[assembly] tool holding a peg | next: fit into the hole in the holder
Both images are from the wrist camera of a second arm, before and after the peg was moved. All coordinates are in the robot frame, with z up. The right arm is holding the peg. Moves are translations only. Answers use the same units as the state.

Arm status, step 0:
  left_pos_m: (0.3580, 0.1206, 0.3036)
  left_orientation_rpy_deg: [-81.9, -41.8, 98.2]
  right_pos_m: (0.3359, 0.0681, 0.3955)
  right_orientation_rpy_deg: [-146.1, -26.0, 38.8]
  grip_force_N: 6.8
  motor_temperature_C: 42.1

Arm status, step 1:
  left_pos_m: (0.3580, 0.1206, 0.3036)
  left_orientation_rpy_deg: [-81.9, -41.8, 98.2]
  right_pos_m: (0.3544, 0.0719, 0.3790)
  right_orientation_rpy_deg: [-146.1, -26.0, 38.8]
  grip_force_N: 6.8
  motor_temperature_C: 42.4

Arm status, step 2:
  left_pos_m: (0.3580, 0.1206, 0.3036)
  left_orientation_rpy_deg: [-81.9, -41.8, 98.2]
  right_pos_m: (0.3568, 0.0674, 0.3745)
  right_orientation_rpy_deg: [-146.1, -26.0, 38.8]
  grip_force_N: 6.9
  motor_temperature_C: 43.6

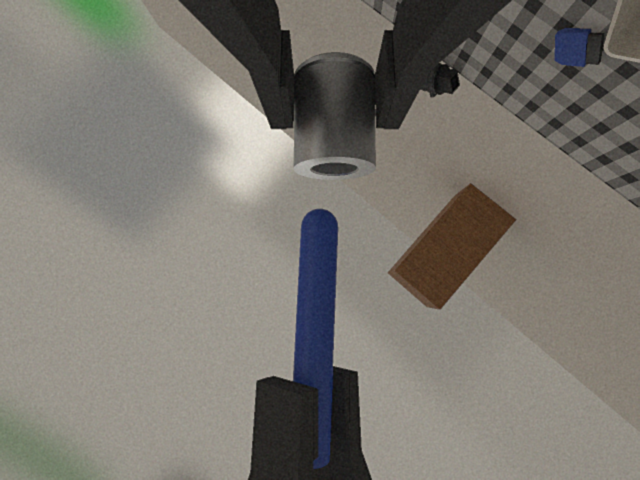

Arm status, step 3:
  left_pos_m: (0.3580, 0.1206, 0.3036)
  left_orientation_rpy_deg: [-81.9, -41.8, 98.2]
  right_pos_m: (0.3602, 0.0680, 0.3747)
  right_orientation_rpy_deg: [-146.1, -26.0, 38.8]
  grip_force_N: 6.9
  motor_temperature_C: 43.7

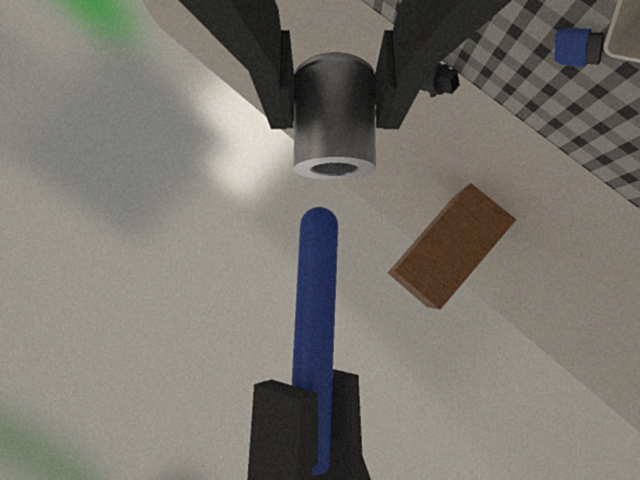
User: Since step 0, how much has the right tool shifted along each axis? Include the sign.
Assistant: (0.0243, -0.0001, -0.0208)
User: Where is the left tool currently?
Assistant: (0.3580, 0.1206, 0.3036)
